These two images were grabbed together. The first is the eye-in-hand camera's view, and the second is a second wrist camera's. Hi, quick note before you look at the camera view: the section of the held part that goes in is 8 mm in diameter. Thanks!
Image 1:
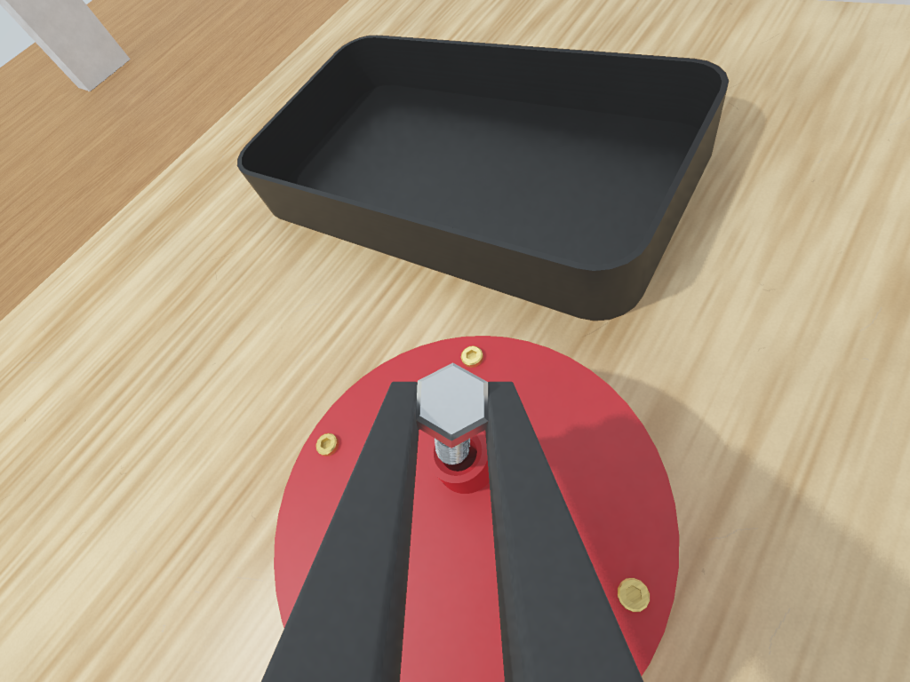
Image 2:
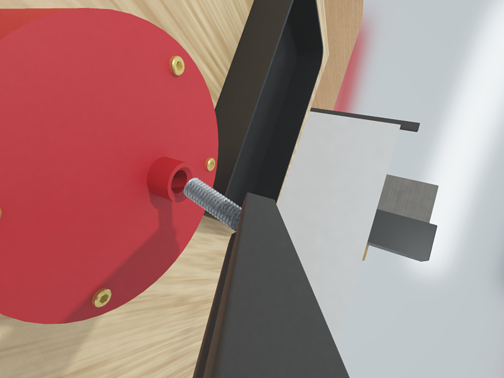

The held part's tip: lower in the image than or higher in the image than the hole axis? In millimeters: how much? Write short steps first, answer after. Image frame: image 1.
Leading end at x=452, y=448, hole at x=457, y=451
Gap along the axis ≈ 4.9 mm
Pushed straight in, it lands at x=457, y=454
Its miss has a component of 3.7 px toward the bottom of the picture
Scale that way ≈ 3.97 px/mm
Offset = 3.7 / 3.97 = 0.9 mm
Answer: Lower, 0.9 mm

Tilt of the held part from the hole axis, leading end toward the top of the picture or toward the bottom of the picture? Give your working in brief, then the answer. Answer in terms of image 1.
Leading end at x=452, y=448
30 mm back along its center line: x=452, y=407
If it were straight, that would be at x=412, y=396
The difference has a component of 12.9 px toward the bottom of the picture
At about 5.01 px/mm, that's 12.9 / 5.01 = 2.6 mm
Its tail end leans asin(2.6 / 30) = 5° that way, so its leading end points toward the top of the picture
Answer: Up

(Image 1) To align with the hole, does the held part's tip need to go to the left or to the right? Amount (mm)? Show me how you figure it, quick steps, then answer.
Leading end at x=452, y=448, hole at x=457, y=451
Gap along the axis ≈ 4.9 mm
Pushed straight in, it lands at x=457, y=454
Its miss has a component of 0.3 px to the left
Scale that way ≈ 3.99 px/mm
Offset = 0.3 / 3.99 = 0.1 mm
Answer: Right, 0.1 mm

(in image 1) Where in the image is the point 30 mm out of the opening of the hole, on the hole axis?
x=420, y=402

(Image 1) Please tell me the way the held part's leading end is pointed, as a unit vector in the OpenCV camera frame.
[0.00, 0.44, 0.90]

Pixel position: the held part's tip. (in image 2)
x=190, y=186

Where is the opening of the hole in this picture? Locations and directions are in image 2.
x=182, y=182

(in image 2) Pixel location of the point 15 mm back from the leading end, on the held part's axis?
x=221, y=207

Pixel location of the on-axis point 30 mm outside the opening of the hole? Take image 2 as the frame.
x=252, y=204

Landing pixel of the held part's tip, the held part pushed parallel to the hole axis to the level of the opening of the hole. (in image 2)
x=180, y=183

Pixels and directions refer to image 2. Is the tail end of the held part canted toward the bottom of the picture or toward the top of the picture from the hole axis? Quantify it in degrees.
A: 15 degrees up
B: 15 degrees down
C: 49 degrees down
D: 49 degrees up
B

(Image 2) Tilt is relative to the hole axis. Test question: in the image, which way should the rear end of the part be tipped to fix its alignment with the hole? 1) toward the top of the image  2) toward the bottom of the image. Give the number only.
1
